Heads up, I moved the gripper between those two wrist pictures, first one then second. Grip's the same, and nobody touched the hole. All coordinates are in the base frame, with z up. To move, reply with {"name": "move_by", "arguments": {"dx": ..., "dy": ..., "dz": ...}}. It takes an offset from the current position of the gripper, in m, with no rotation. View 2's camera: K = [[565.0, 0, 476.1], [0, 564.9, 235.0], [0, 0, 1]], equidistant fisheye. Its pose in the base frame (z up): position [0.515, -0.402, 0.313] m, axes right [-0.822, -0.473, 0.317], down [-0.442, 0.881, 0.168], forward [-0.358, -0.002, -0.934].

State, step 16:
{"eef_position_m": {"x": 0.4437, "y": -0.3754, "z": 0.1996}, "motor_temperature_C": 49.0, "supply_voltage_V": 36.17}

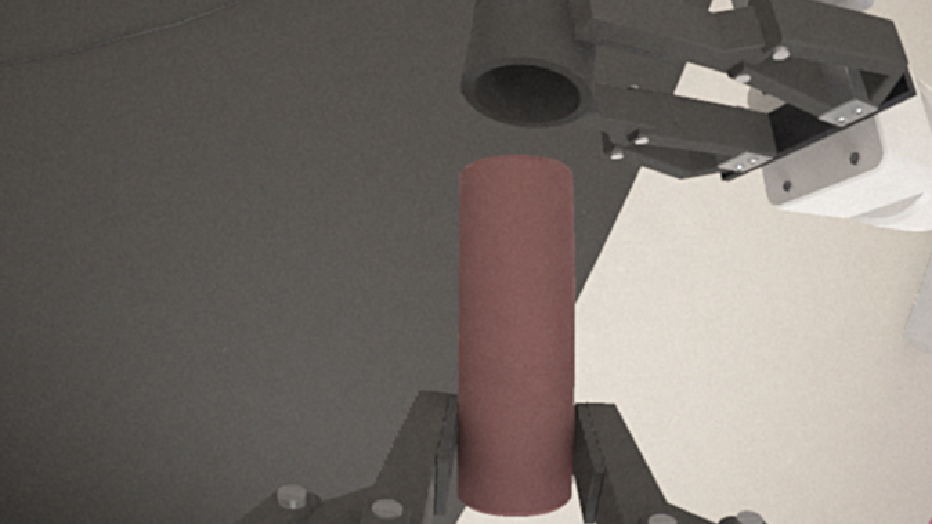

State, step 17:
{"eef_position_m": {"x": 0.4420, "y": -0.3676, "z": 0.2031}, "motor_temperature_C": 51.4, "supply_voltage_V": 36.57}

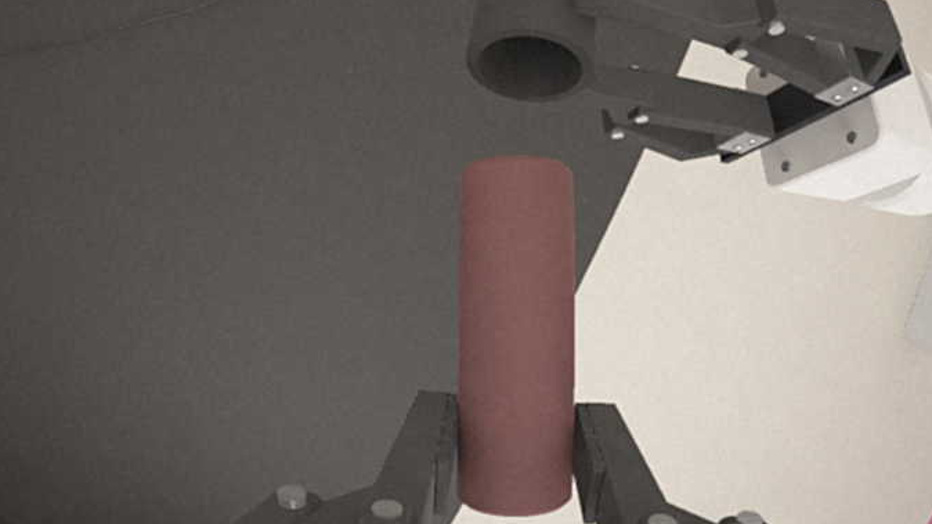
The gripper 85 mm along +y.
{"name": "move_by", "arguments": {"dx": 0.0000, "dy": 0.0850, "dz": 0.0000}}
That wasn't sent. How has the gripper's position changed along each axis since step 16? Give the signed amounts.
{"x": -0.0017, "y": 0.0078, "z": 0.0035}
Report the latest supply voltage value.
36.57 V
